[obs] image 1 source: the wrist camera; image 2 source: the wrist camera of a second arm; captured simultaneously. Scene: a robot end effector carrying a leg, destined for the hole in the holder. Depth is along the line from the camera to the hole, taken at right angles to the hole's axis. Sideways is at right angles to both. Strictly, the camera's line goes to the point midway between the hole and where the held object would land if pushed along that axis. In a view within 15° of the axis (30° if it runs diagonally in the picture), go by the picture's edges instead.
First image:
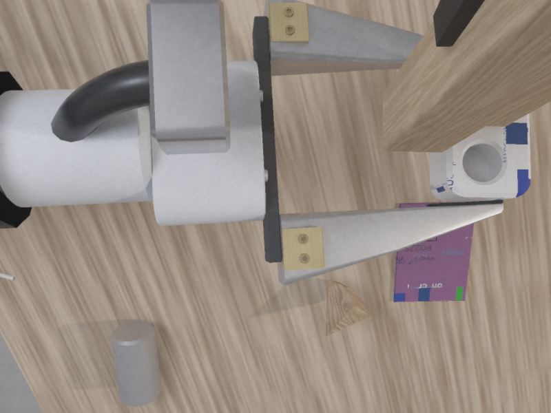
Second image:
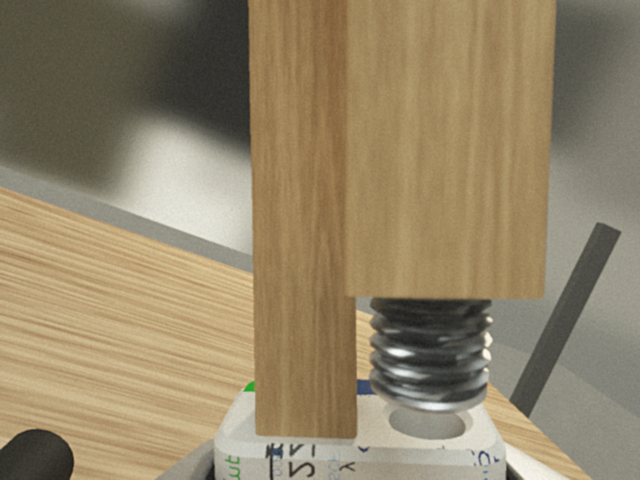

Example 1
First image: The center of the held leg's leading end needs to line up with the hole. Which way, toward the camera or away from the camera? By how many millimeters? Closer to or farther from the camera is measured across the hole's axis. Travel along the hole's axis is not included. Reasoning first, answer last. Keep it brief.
The first image: tip at (402, 131), hole at (483, 161)
The second image: tip at (427, 387), hole at (426, 415)
Let g be the gap along the axis, d the offset away from the first image's camera, and s the offset downward in the first image
s ≈ -27.5 mm
In the first image it looks -21.2 mm out along the axis: 0.43 g + 0.89 d + 0.13 s = -21.2
In the second image it looks 3.6 mm out along the axis: 0.89 g + 0.35 d + 0.3 s = 3.6
Solving: g = 26.1 mm, d = -32.4 mm
Answer: 32.4 mm away
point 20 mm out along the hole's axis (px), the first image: (506, 152)
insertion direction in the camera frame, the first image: [0.02, 0.08, 1.00]
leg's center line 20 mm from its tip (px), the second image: (430, 241)
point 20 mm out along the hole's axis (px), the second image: (428, 331)
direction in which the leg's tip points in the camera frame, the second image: [0.01, 0.99, 0.12]
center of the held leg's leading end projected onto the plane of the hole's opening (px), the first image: (387, 145)
